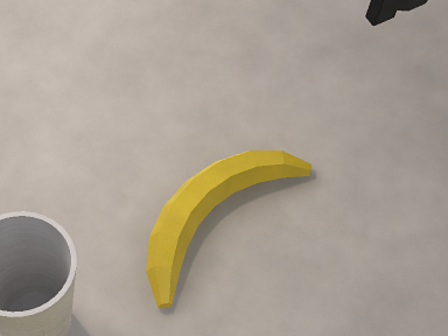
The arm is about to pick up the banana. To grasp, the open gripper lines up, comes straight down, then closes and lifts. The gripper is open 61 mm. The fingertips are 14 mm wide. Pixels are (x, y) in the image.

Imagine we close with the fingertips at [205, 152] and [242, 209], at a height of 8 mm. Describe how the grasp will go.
It's held firmly, and lifts cleanly.
